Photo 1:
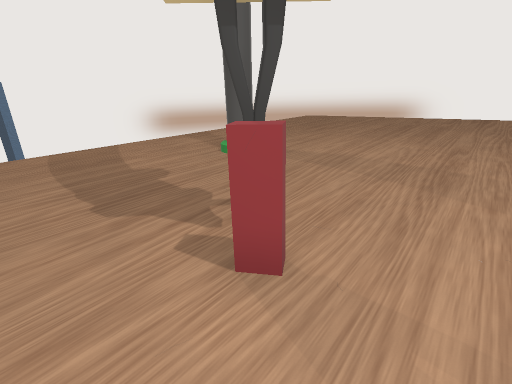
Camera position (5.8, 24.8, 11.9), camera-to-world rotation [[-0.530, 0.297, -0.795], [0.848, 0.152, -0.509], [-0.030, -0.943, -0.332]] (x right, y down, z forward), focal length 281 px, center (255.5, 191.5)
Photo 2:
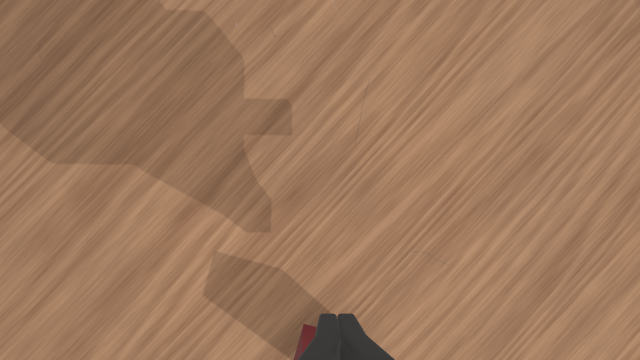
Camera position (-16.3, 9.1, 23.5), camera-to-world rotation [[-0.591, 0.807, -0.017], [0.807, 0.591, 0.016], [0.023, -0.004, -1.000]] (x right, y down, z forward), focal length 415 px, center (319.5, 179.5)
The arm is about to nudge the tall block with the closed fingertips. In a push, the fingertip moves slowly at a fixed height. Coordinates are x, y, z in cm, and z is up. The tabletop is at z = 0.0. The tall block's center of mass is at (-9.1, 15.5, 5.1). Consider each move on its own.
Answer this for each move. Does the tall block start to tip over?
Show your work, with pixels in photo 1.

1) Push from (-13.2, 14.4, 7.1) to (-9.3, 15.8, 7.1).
Center of mass: (259, 200)
Path: (273, 156) to (264, 170)
The push is 7.1 cm up, and the edge of the base is 1.1 cm past the center of mass.
Tipping takes table friction over about 0.2, and most tables have more.
Answer: Yes

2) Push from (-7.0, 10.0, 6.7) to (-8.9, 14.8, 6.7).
Center of mass: (259, 200)
Path: (175, 174) to (248, 176)
The push is 6.7 cm up, and the edge of the base is 1.7 cm past the center of mass.
Tipping takes table friction over about 0.3, and most tables have more.
Answer: Yes
